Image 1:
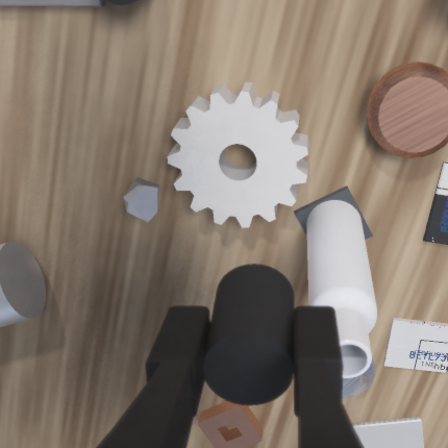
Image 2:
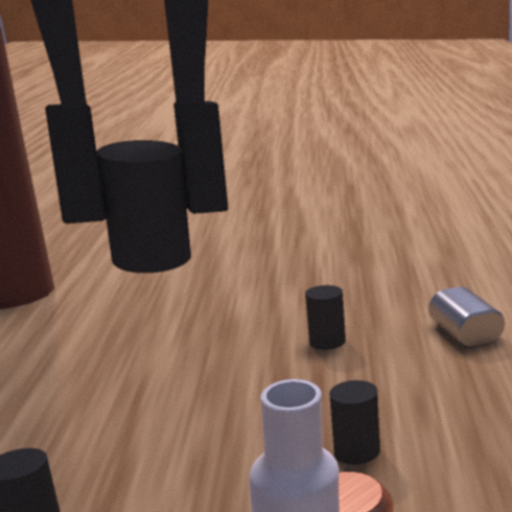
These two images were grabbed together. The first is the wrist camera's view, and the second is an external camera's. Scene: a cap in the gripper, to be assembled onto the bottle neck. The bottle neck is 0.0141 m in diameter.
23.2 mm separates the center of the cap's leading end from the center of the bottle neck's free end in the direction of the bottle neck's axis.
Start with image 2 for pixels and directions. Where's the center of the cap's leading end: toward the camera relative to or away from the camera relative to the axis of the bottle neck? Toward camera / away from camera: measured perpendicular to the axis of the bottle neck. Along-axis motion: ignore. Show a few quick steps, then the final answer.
Image 2: leading end at (152, 258), bottle neck at (291, 394)
Image 1: leading end at (255, 296), bottle neck at (347, 360)
Let g be the gap along the axis, d the offset away from image 2's camera, and s the offset to the right in image 2
s ≈ -29.7 mm
In image 2 it looks 36.0 mm out along the axis: 0.85 g + 0.53 d + 0.04 s = 36.0
In image 1 it looks -16.9 mm out along the axis: 0.62 g - 0.76 d + 0.2 s = -16.9
Solving: g = 23.0 mm, d = 33.2 mm
So: Away
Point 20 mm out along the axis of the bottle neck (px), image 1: (352, 406)
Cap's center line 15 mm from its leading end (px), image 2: (145, 201)
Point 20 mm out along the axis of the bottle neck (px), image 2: (288, 320)
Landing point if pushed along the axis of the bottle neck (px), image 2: (161, 340)
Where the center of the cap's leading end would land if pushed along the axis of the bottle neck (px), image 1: (259, 249)
